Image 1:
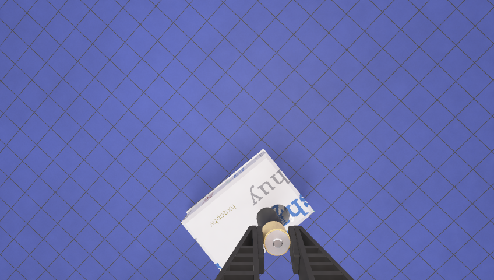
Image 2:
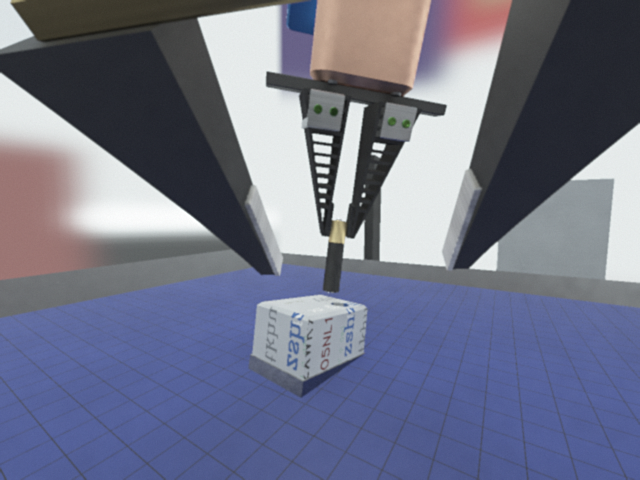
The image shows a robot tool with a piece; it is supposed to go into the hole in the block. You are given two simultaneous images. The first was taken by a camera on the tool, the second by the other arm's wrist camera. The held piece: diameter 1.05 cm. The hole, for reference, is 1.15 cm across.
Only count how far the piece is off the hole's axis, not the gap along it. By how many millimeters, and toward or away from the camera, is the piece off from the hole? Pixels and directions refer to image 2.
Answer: 1 mm toward the camera.
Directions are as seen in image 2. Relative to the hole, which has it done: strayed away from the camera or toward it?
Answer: toward
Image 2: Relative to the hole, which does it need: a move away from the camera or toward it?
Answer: away
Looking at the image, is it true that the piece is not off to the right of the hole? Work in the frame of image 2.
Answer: Yes
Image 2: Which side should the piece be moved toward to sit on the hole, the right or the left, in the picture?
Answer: right
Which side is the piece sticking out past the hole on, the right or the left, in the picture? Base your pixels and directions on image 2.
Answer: left
